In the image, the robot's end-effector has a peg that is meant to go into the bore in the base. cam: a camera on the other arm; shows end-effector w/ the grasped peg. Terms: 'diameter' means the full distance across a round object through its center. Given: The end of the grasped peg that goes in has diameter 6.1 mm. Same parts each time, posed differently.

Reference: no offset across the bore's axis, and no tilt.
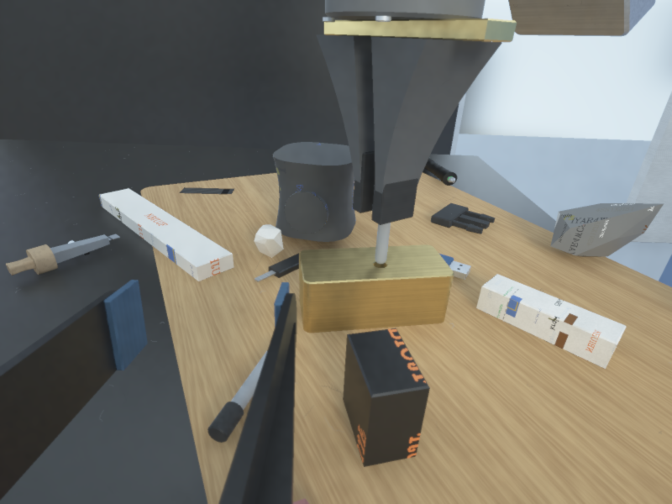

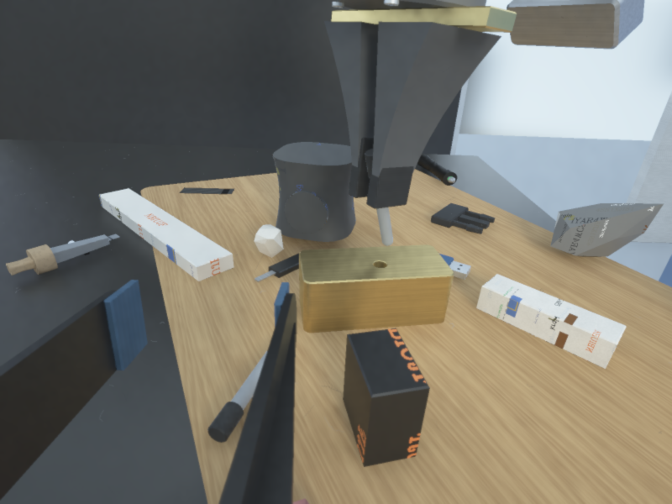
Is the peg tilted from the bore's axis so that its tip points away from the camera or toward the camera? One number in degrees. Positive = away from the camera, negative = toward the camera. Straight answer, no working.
9
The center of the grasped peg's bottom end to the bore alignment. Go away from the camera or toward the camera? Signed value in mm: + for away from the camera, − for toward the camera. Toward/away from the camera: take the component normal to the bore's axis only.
-11
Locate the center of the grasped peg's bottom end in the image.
(388, 244)
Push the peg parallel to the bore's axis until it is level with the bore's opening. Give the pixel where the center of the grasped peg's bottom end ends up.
(387, 255)

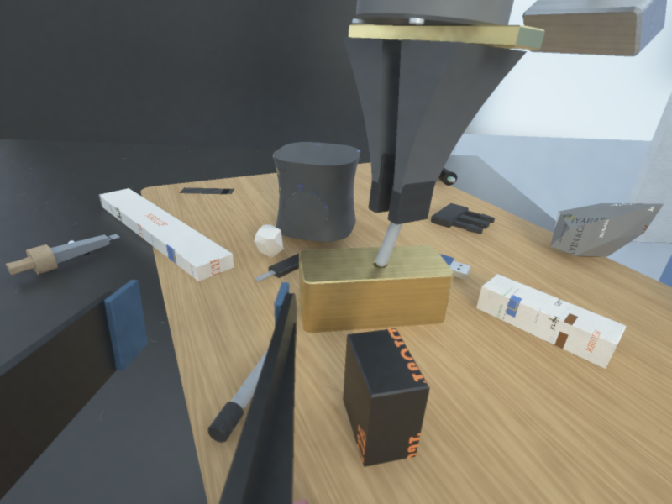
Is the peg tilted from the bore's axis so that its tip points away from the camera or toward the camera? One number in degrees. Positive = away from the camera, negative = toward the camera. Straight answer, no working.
-13
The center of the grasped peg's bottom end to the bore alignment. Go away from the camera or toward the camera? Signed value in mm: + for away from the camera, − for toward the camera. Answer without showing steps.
2
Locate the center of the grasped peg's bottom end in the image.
(379, 265)
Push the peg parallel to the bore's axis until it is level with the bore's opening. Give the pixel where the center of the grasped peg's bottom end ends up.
(379, 266)
